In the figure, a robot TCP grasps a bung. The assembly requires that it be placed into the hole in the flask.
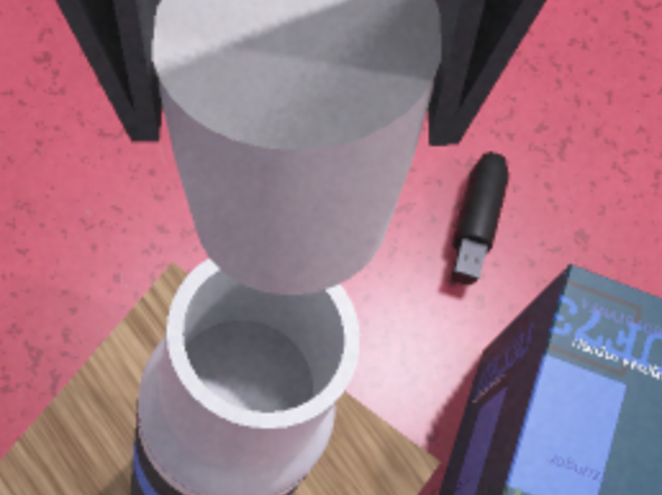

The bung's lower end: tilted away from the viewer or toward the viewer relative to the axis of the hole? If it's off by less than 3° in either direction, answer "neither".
toward
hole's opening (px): (264, 334)
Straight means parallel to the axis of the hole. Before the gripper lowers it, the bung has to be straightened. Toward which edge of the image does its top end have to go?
Right
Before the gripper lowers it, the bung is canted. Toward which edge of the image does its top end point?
Left
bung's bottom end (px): (291, 211)
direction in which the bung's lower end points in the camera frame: [0.05, 0.41, 0.91]
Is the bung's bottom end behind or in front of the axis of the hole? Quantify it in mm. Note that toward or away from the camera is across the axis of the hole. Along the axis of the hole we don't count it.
in front, 4 mm
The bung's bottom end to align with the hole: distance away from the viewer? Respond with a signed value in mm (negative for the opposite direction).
4
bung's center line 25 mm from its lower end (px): (295, 46)
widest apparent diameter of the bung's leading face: 194 px
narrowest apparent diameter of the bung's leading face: 159 px
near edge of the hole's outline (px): (237, 407)
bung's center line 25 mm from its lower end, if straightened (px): (336, 83)
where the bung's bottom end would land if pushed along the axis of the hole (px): (241, 351)
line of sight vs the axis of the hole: 22.2°
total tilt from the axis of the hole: 12.2°
